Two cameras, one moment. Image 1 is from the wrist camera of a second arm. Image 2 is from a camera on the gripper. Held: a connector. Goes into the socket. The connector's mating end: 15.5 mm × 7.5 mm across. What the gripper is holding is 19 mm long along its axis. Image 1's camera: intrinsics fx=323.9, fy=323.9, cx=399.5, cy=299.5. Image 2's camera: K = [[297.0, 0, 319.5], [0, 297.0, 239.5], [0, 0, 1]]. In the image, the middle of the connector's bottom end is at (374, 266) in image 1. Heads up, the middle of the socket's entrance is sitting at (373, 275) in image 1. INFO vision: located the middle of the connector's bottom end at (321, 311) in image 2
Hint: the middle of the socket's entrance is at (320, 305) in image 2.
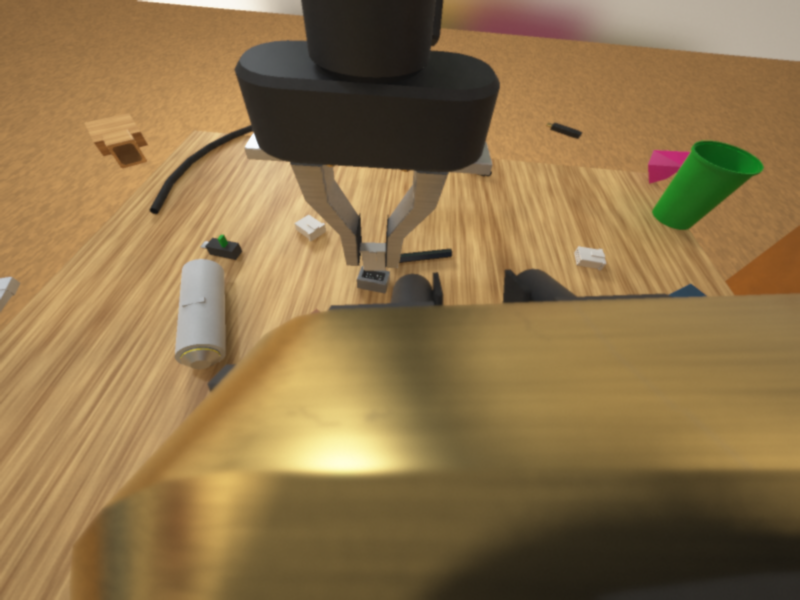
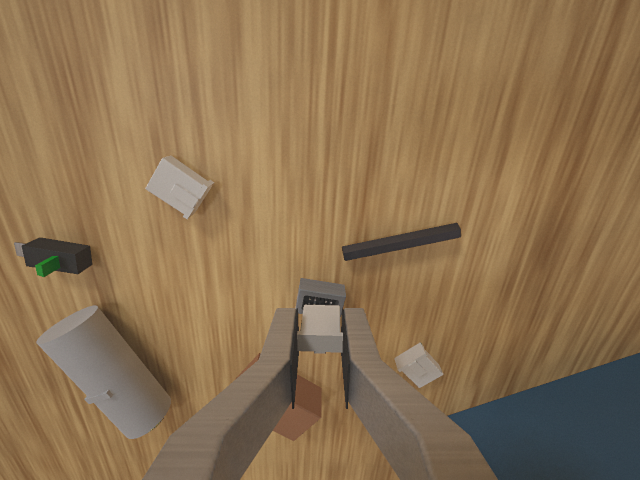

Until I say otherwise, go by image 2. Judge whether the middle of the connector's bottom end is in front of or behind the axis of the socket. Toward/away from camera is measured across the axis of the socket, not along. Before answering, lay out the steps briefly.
Image 2: leading end at (321, 311), socket at (320, 305)
Image 1: leading end at (374, 266), socket at (373, 275)
Let g be the gap along the axis, d the offset away from image 2's camera, and s the offset to the right in image 2
s ≈ 0.8 mm
In image 2 it looks 2.8 mm out along the axis: 0.59 g + 0.81 d = 2.8
In image 1 it looks 5.8 mm out along the axis: 0.66 g - 0.75 d - 0.06 s = 5.8
Solving: g = 7.0 mm, d = -1.6 mm
=> In front

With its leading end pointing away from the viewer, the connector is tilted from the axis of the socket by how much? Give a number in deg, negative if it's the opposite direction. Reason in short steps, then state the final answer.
If it were straight, the connector would be seen about 37° from end-on
It's seen about 37° from end-on
Its tail end leans 37 - 37 = 0°
=> 0

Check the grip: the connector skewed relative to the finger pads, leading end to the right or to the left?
Right

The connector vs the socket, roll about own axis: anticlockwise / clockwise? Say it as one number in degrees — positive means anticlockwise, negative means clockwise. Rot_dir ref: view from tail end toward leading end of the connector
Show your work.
Across its leading end, its midline runs from (304, 311) to (339, 312)
Matched to the socket, that would run from (304, 308) to (339, 315)
So it's rolled about 10° anticlockwise
=> +10

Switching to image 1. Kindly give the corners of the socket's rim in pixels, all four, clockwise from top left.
(364, 268), (385, 273), (383, 281), (361, 277)

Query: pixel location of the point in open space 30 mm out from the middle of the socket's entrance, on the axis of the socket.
(373, 244)

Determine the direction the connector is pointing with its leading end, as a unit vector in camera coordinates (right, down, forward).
[-0.01, 0.60, 0.80]

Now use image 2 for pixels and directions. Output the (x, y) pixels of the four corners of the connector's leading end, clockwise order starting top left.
(303, 304), (340, 305), (339, 319), (304, 318)

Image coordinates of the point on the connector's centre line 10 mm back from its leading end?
(320, 327)

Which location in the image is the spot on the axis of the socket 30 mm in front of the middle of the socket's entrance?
(320, 354)

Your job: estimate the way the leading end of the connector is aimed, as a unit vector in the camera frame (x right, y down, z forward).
[0.04, -0.40, 0.92]

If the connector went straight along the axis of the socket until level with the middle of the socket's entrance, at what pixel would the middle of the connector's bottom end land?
(321, 302)

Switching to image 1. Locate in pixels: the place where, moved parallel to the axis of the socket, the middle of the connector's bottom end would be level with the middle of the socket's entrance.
(374, 273)

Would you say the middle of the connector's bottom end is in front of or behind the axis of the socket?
Behind

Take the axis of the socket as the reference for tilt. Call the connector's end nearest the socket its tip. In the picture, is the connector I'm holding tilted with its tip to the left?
No

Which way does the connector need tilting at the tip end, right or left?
Left

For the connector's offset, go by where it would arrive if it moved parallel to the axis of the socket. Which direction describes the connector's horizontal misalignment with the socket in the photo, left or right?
Right
